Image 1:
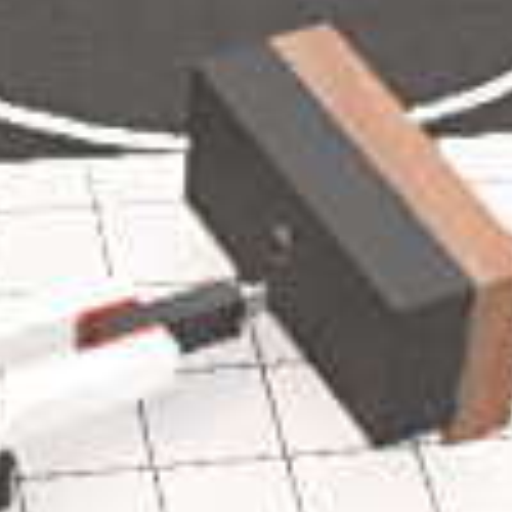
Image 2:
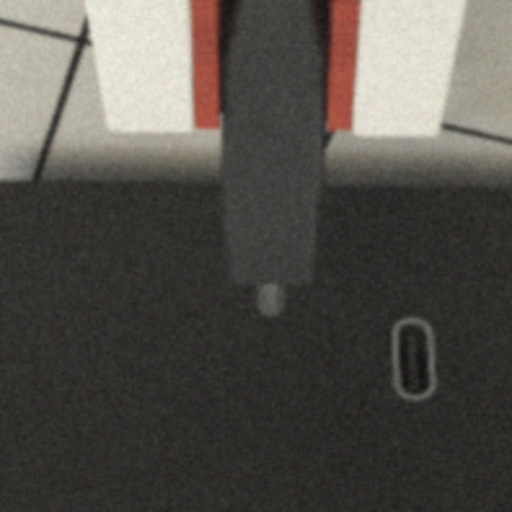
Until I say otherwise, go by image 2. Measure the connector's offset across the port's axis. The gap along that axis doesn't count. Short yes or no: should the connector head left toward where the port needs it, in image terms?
No
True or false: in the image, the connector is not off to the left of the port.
False
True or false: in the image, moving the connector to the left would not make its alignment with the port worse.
False
